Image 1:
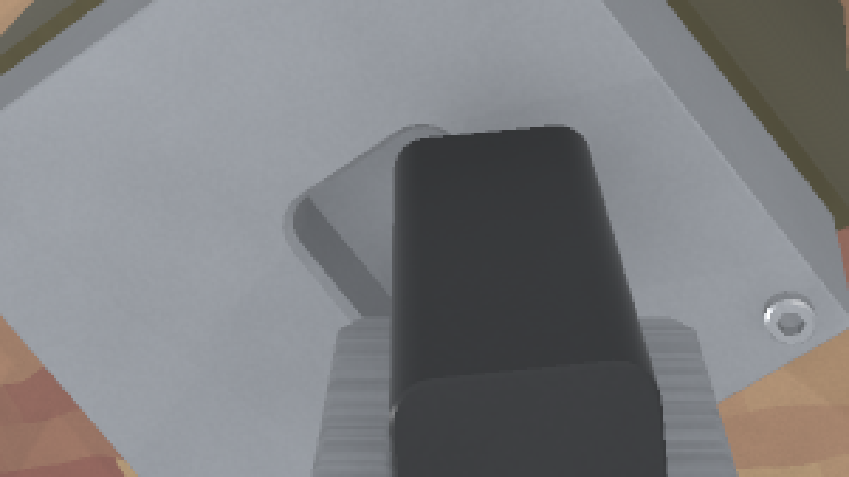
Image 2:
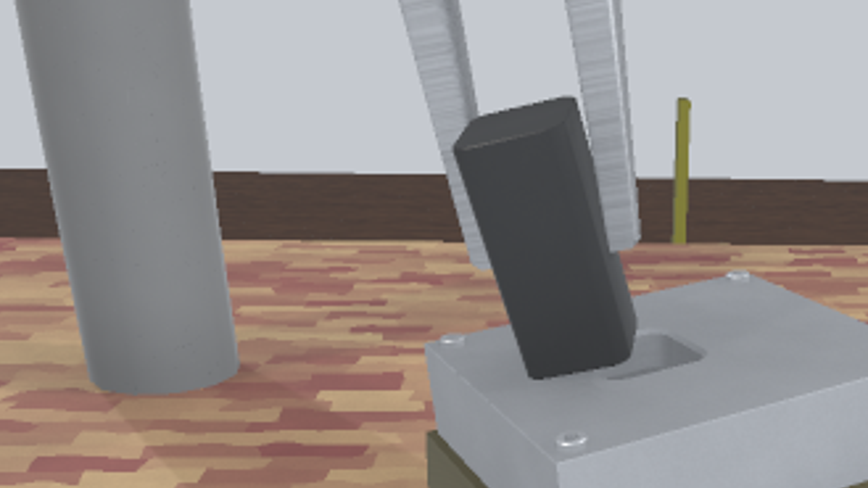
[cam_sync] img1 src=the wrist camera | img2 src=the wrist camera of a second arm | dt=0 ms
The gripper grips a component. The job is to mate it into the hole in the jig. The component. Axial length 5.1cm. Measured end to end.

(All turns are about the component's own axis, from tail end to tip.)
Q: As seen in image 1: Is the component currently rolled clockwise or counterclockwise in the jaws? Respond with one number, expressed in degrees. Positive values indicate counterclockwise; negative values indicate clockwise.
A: 5.1

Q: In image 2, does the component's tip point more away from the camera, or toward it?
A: Away

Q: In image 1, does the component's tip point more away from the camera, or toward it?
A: Away

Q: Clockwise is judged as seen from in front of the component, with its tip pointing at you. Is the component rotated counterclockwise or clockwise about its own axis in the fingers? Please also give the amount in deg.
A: Clockwise, 5.1°
